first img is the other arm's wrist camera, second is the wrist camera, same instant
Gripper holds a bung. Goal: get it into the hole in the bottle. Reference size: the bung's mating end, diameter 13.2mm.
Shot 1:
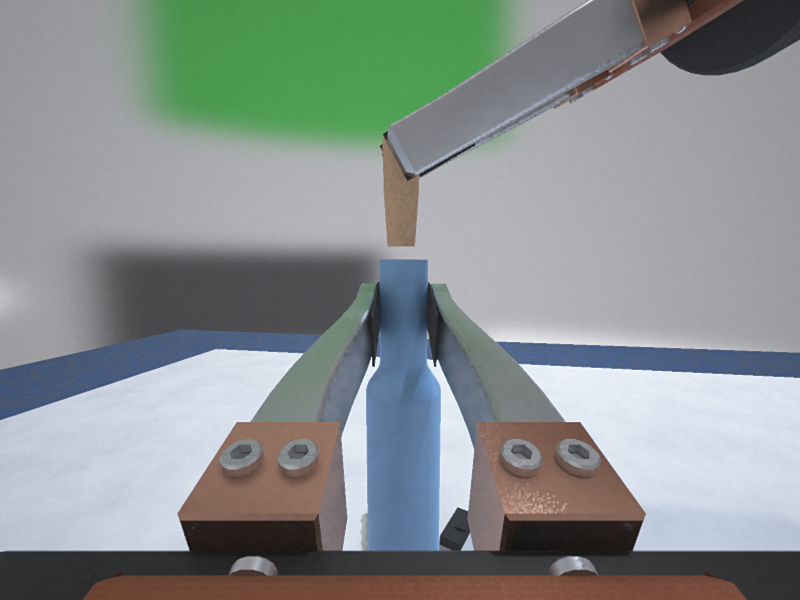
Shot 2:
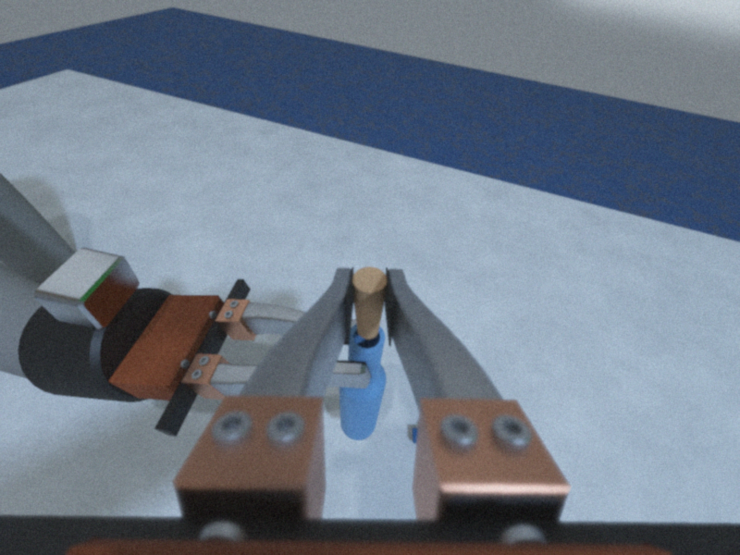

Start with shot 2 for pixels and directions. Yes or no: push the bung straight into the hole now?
No. Tilt the bung's tail end 2 deg right, pivoting on its tip. Move the bung 1 mm toward the camera. Then slide it straight in.
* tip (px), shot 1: (401,246)
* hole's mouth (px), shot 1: (403,259)
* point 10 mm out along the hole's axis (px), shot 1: (403,233)
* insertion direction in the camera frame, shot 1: [0.00, 0.99, 0.12]
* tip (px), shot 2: (368,329)
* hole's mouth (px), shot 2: (366,336)
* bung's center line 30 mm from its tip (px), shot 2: (369,292)
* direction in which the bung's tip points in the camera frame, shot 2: [-0.02, 0.65, 0.76]
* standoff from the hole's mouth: 5 mm
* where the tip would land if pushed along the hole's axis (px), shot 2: (367,334)
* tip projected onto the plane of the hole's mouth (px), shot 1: (401,259)
